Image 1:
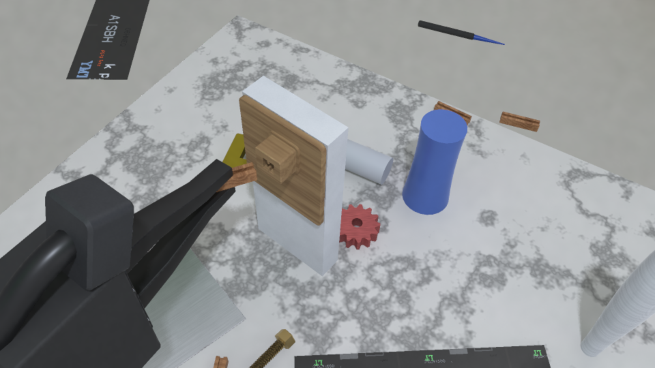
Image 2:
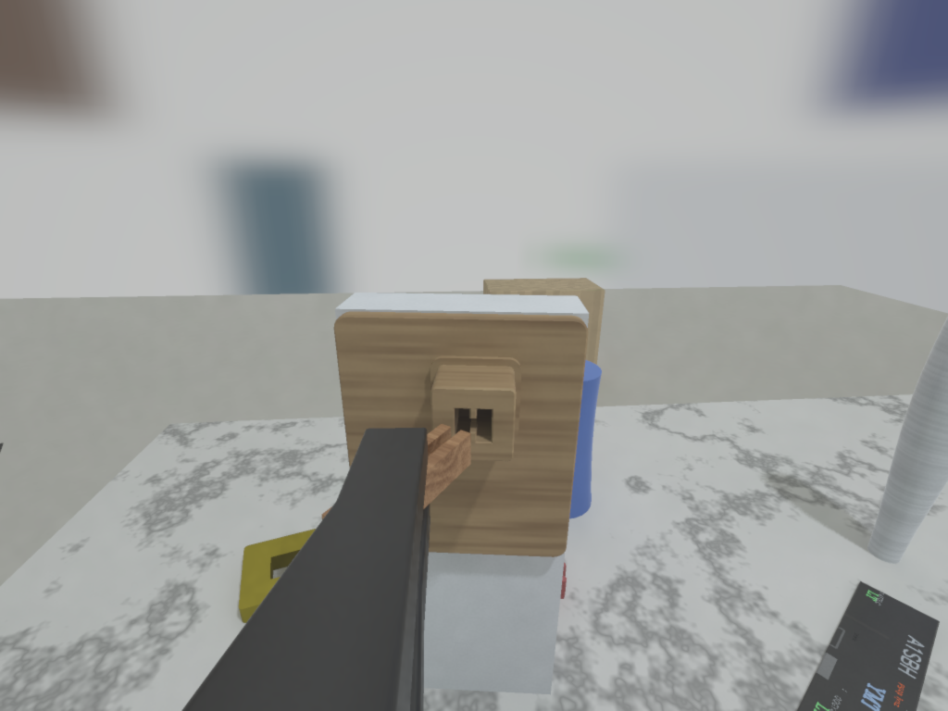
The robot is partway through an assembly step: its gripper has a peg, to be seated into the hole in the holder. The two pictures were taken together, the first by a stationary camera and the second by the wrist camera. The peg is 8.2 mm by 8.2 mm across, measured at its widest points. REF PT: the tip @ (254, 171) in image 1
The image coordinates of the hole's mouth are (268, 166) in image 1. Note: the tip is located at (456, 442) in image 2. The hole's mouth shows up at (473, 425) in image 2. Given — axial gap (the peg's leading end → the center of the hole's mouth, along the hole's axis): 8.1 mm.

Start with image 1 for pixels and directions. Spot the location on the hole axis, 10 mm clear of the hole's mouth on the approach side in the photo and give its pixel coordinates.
(256, 175)
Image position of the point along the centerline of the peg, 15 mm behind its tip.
(231, 177)
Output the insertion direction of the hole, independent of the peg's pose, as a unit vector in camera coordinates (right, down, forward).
[0.64, -0.60, 0.49]
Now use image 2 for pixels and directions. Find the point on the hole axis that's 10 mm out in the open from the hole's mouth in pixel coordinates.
(470, 447)
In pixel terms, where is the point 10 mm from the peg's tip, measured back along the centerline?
(431, 464)
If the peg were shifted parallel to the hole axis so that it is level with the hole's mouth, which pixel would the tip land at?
(459, 425)
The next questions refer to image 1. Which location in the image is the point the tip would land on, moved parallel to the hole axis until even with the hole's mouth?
(264, 163)
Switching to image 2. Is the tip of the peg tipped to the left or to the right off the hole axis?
right
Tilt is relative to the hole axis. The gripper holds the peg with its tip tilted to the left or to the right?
The tip is tilted to the right.
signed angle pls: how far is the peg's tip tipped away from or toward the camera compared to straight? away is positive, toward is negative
-4°
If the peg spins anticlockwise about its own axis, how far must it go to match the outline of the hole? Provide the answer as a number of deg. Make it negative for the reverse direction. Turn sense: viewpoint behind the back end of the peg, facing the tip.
0
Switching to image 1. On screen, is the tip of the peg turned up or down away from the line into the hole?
down
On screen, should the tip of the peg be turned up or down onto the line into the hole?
up
